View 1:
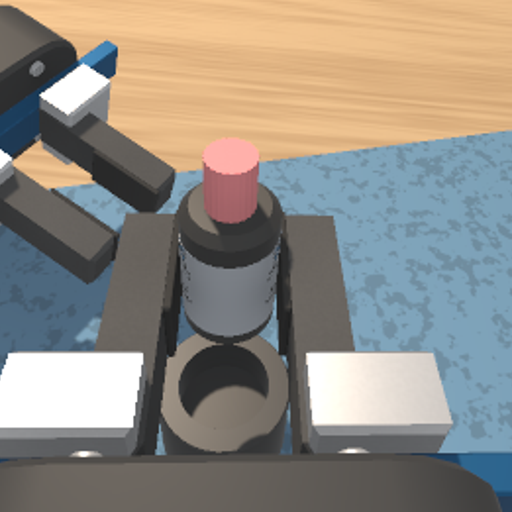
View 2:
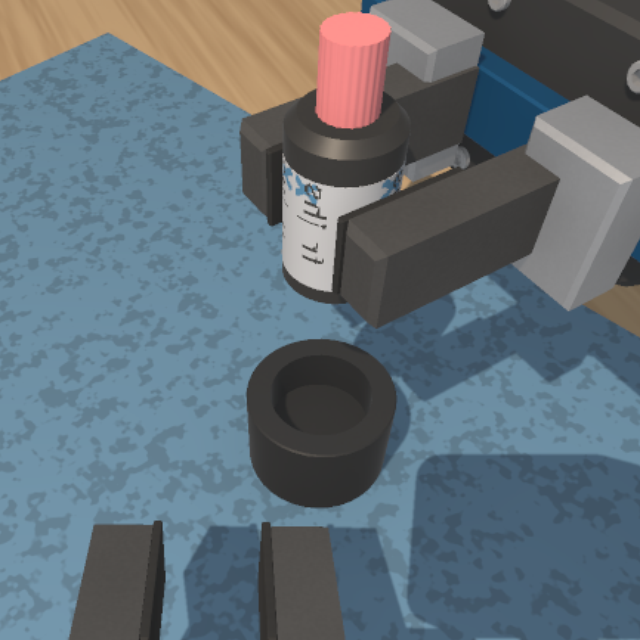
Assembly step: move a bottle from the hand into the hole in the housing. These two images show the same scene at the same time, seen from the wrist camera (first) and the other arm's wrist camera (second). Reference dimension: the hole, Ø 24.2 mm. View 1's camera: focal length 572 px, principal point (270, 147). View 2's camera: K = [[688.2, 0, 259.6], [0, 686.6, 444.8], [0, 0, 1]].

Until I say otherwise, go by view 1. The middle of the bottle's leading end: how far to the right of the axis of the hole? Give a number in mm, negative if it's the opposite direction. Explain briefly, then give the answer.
Bottom at (228, 309), hole at (224, 384)
Gap along the axis ≈ 35.3 mm
Pushed straight in, it lands at (228, 389)
Its miss has a component of 4.4 px to the right
Scale that way ≈ 3.76 px/mm
Offset = 4.4 / 3.76 = 1.2 mm
Answer: +1.2
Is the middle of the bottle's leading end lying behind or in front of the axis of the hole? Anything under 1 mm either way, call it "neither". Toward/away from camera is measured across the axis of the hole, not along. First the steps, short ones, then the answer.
View 1: bottom at (228, 309), hole at (224, 384)
View 2: bottom at (333, 275), hole at (321, 393)
Let g be the gap along the axis, d the offset away from view 1's camera, and s the offset to the right in view 1
s ≈ 1.2 mm
In view 1 it looks 15.7 mm out along the axis: 0.48 g + 0.88 d - 0.01 s = 15.7
In view 2 it looks 23.3 mm out along the axis: 0.62 g - 0.5 d + 0.61 s = 23.3
Solving: g = 35.3 mm, d = -1.4 mm
Answer: In front
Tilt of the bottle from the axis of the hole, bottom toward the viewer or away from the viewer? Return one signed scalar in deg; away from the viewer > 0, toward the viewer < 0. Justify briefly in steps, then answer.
Bottom at (228, 309)
30 mm back along its center line: (230, 217)
If it were straight, that would be at (229, 216)
The difference has a component of 0.8 px toward the viewer
At about 3.71 px/mm, that's 0.8 / 3.71 = 0.2 mm
Its back end leans asin(0.2 / 30) = 0° that way
Answer: 0
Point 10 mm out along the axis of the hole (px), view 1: (223, 363)
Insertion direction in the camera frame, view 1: [-0.05, 0.78, 0.62]
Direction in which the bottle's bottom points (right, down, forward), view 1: [-0.05, 0.78, 0.63]
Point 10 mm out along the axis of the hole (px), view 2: (323, 366)
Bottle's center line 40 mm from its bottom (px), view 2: (351, 68)
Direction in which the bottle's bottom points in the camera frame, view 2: [0.02, 0.56, 0.83]
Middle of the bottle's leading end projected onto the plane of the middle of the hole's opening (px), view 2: (323, 387)
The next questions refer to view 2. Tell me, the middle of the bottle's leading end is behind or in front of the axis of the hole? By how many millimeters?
Behind, 1.9 mm
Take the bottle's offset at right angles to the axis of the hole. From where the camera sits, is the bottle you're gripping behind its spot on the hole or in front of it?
Behind
